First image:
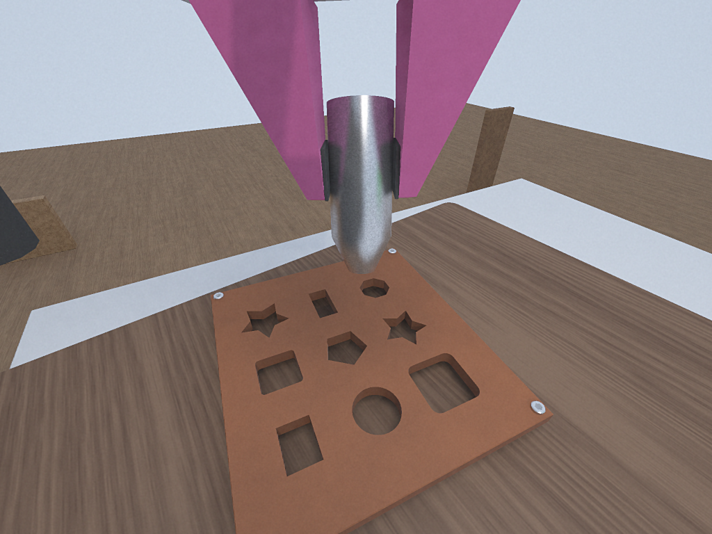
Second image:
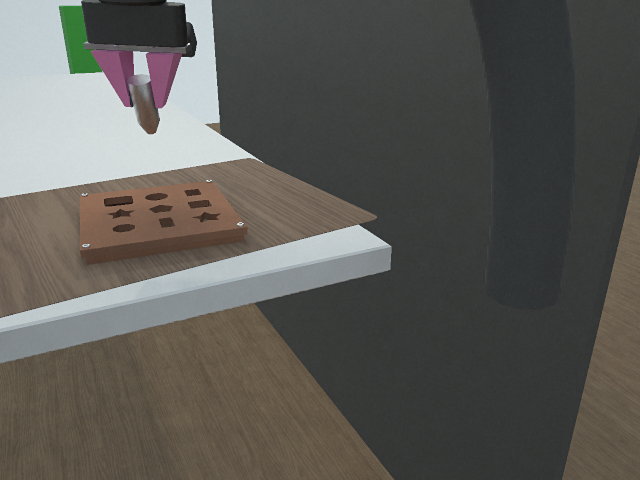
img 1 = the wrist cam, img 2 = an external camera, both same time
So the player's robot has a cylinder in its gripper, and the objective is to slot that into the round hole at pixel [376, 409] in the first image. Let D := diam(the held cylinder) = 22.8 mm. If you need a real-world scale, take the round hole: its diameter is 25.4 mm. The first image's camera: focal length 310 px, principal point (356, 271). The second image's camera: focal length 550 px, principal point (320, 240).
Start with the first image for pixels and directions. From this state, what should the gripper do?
Swing the cylinder's back end 2° right and 20° toward the camera, pivoting on its bottom. Move the cylinder 10 mm right and 16 mm toward the camera. Then slide it straight in.
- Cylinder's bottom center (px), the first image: (361, 269)
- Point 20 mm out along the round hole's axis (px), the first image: (378, 387)
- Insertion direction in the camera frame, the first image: [0.00, 0.79, 0.62]
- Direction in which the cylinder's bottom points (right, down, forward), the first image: [0.01, 0.95, 0.31]
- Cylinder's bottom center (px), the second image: (151, 131)
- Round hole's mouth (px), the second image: (156, 196)
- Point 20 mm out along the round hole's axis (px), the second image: (154, 179)
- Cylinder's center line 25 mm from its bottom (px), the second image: (146, 110)
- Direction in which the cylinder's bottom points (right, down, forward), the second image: [-0.01, 0.73, 0.69]
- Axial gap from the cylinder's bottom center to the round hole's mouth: 78 mm
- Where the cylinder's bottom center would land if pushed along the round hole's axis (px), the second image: (159, 201)
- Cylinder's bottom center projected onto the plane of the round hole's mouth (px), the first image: (359, 380)
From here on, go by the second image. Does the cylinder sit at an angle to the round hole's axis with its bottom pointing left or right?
Right
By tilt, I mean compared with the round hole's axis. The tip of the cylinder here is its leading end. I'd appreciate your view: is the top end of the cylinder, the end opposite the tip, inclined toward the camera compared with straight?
Yes
